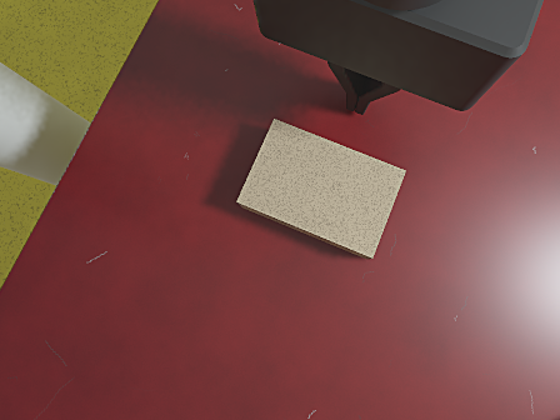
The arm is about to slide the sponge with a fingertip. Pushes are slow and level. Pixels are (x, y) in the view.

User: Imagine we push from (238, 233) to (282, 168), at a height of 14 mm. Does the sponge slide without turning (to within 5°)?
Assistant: No
